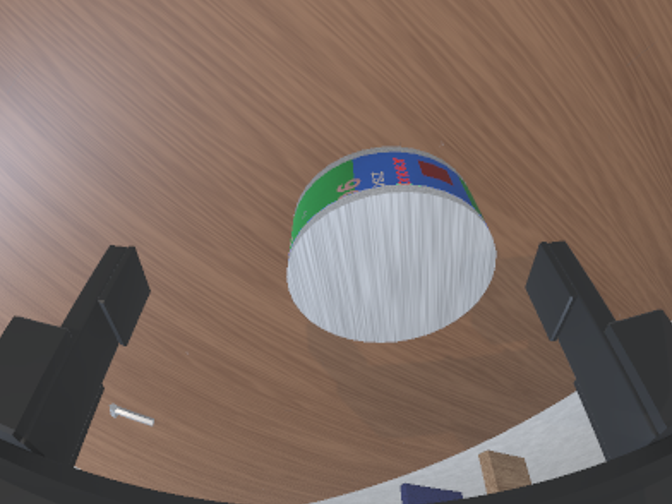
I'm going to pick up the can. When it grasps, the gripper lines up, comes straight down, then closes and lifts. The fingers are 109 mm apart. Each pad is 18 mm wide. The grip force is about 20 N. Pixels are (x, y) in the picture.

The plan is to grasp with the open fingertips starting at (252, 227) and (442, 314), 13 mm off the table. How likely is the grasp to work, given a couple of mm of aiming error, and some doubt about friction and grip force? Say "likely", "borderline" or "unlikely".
likely
